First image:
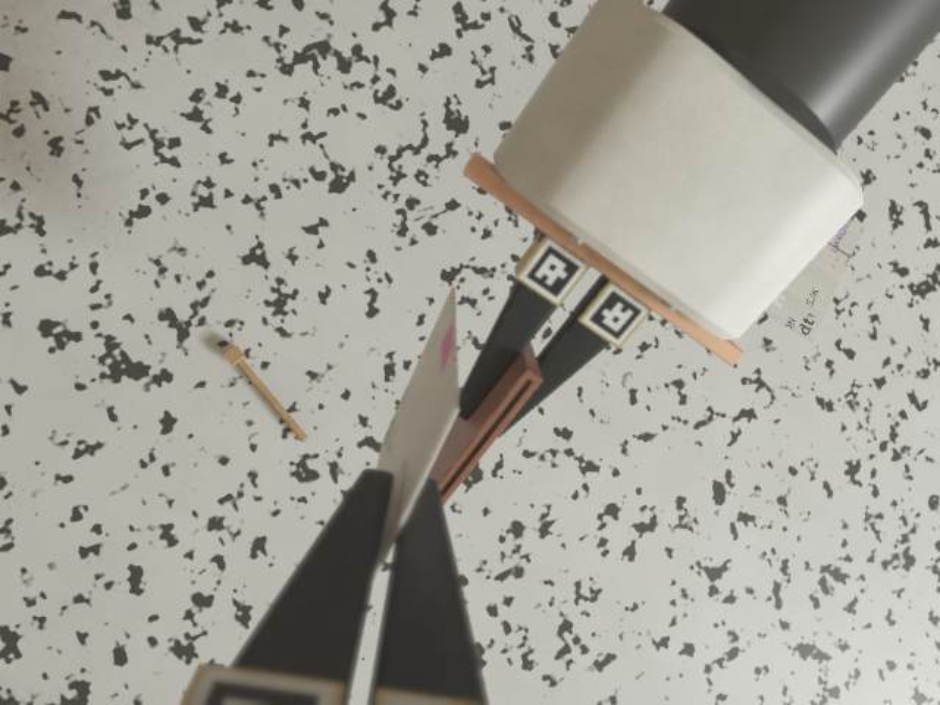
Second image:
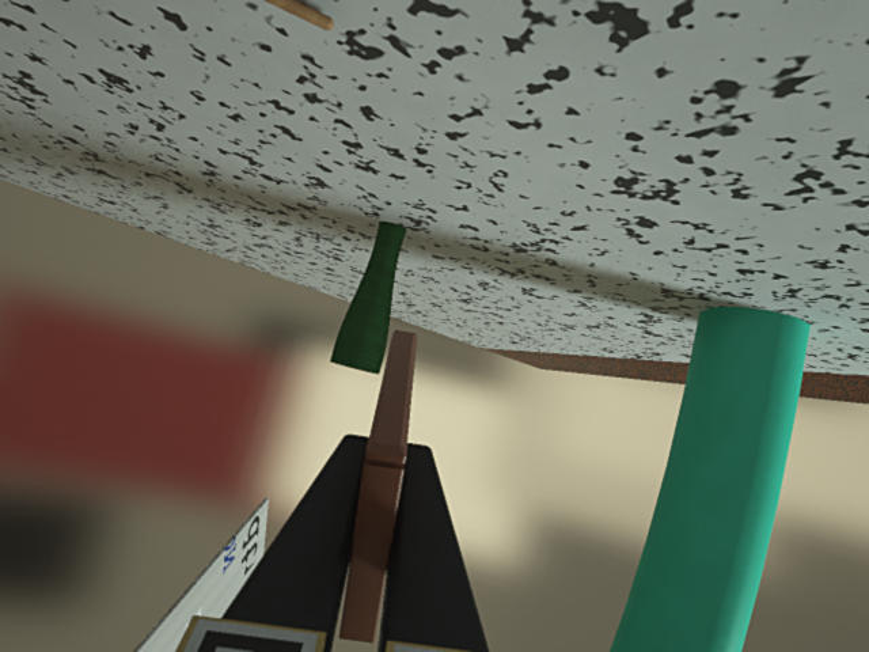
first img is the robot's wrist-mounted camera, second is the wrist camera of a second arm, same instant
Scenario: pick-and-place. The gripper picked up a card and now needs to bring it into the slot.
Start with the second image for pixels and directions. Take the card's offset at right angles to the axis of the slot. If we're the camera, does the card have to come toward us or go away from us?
away from us
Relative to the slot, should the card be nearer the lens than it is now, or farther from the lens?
Farther
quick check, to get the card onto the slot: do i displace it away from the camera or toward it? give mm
away from the camera, 7.4 mm
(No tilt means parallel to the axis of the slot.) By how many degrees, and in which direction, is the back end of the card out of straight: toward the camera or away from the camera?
2°, toward the camera
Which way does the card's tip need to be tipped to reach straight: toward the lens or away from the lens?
Toward the lens, by 2°.
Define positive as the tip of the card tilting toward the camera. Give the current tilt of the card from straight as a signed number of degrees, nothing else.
-2
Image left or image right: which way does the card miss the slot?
Image left
